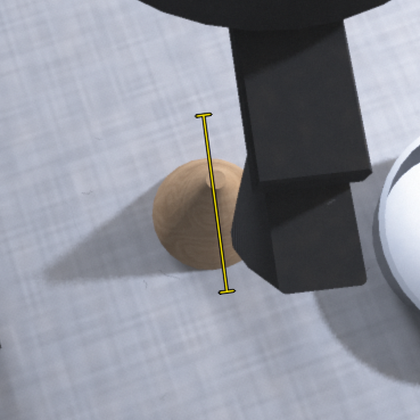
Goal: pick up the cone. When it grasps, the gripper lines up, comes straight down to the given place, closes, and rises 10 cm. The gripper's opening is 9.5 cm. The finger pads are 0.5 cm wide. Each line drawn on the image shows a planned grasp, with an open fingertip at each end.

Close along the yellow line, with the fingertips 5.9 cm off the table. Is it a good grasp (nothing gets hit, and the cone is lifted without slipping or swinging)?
Yes.
